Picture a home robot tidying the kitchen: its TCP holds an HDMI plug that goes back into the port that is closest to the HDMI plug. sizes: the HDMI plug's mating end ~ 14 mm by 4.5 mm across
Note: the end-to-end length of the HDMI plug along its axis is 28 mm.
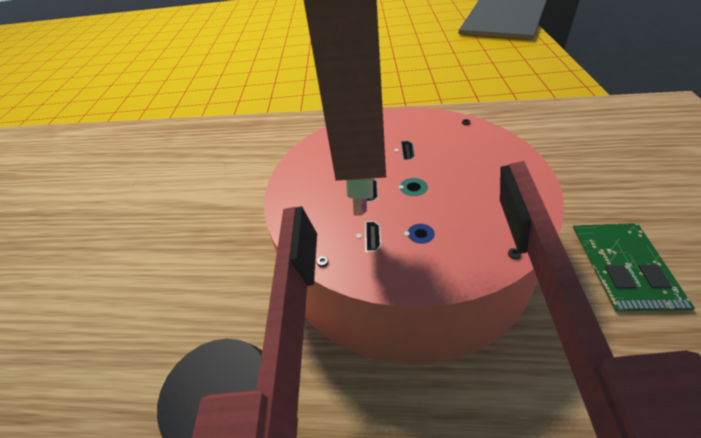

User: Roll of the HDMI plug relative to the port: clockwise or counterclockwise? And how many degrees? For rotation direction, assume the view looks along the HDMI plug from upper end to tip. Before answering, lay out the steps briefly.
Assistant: Across its tip, its midline runs from (353, 201) to (367, 201)
Matched to the port, that would run from (353, 202) to (367, 201)
So it's rolled about 1° clockwise
Final answer: 1° clockwise

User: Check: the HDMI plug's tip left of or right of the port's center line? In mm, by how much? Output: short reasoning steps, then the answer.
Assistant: Tip at (360, 201), port at (372, 235)
Gap along the axis ≈ 17.7 mm
Pushed straight in, it lands at (363, 236)
Its miss has a component of 9.4 px left
Scale that way ≈ 2.66 px/mm
Offset = 9.4 / 2.66 = 3.5 mm
Final answer: 3.5 mm left

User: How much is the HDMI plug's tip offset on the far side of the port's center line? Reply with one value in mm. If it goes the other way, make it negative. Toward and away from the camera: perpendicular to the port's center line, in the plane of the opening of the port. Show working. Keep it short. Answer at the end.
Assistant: Tip at (360, 201), port at (372, 235)
Gap along the axis ≈ 17.7 mm
Pushed straight in, it lands at (363, 236)
Its miss has a component of 0.2 px away from the camera
Scale that way ≈ 1.99 px/mm
Offset = 0.2 / 1.99 = 0.1 mm
Final answer: 0.1

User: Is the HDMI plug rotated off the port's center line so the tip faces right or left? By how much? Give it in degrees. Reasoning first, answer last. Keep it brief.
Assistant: Tip at (360, 201)
10 mm back along its center line: (360, 179)
If it were straight, that would be at (358, 179)
The difference has a component of 1.6 px right
At about 3.08 px/mm, that's 1.6 / 3.08 = 0.5 mm
Its upper end leans asin(0.5 / 10) = 3° that way, so its tip points left
Final answer: 3° left

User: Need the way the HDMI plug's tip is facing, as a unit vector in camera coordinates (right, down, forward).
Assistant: [0.04, 0.70, 0.71]

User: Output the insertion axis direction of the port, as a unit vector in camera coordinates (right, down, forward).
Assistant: [0.09, 0.70, 0.71]
